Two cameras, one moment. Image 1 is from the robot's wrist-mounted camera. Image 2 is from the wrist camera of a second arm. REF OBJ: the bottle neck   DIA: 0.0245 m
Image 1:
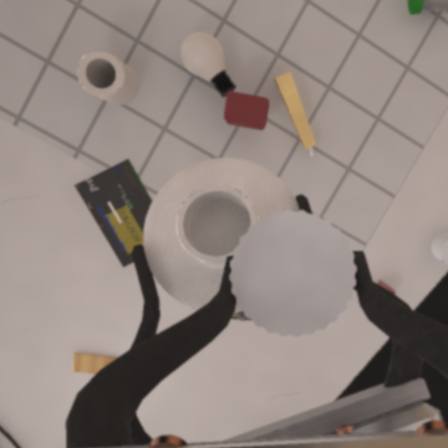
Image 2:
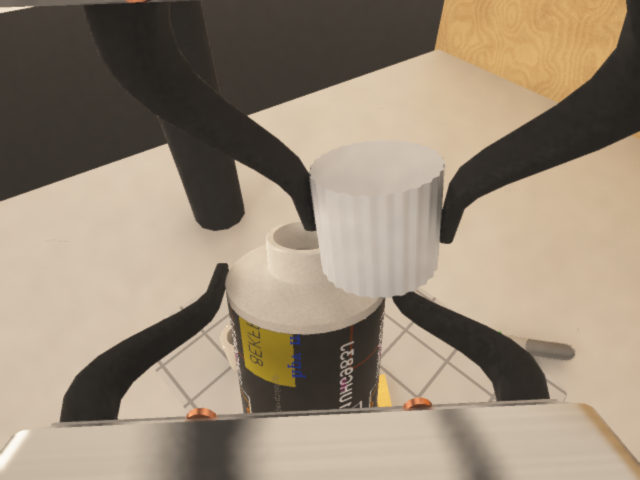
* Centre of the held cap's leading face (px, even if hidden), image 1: [300, 271]
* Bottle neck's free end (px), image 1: [216, 223]
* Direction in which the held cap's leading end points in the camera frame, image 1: [0.03, 0.05, 1.00]
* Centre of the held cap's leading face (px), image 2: [378, 258]
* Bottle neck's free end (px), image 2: [305, 234]
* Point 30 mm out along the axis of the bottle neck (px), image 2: [302, 137]
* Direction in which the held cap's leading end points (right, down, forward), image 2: [0.11, 0.82, 0.56]
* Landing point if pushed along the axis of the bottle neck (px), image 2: [377, 269]
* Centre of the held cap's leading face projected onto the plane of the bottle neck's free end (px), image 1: [300, 273]
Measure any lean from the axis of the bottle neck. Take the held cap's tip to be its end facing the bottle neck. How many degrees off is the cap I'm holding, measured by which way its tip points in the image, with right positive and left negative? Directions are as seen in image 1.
3.8°
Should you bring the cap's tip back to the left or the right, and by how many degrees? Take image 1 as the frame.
The left, 3.8°
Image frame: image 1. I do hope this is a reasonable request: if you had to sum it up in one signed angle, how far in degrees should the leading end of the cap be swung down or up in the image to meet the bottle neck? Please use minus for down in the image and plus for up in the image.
-8.2°
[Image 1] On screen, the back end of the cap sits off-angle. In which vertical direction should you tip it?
Up
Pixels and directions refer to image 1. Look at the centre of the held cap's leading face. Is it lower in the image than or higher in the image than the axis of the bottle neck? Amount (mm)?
15.0 mm lower
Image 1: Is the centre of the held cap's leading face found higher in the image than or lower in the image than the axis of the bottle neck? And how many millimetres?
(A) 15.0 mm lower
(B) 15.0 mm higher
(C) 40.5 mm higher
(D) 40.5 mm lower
A
